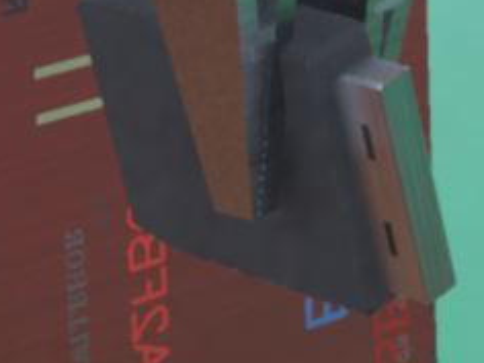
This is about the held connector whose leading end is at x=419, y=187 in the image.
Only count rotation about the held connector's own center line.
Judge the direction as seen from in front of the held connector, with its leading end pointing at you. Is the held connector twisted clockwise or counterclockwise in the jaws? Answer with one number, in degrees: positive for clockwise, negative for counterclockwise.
-15
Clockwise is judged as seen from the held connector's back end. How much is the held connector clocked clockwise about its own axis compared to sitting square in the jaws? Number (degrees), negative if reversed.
15
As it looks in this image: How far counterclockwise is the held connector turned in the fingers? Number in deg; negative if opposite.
15
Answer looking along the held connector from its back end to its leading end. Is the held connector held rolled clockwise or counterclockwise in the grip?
clockwise
